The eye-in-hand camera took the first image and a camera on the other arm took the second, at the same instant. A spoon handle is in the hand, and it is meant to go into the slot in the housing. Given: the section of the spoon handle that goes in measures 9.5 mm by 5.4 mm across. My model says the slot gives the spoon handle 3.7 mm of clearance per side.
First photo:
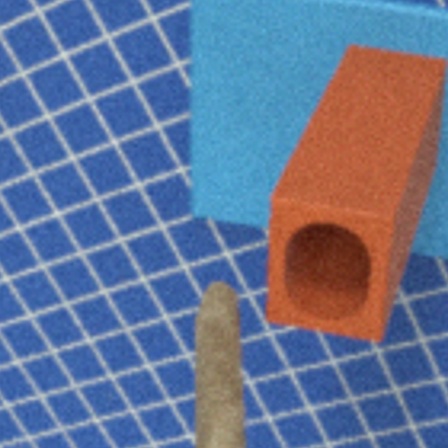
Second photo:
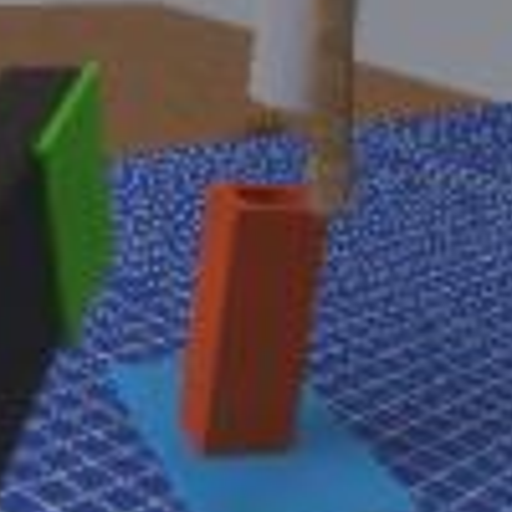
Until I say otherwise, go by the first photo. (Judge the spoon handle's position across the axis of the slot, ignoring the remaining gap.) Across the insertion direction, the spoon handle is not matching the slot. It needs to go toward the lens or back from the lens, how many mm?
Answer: Toward the lens, 12.0 mm.
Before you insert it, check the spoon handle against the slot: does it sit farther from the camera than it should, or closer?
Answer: Farther
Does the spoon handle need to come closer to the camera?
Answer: Yes.
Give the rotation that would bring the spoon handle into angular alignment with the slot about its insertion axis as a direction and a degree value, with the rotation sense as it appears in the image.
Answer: anticlockwise 14 deg
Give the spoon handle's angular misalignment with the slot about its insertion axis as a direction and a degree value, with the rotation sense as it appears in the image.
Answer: clockwise 14 deg
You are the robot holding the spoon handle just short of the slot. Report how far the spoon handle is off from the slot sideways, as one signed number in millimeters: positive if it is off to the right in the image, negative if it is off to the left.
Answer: -13.4 mm
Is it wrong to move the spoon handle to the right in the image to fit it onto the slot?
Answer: No
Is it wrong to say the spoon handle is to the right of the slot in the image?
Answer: Yes
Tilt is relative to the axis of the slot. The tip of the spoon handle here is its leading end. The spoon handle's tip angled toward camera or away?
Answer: away
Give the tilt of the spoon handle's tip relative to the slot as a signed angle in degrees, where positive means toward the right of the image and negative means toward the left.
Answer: -15°
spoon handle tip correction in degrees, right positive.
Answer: 15
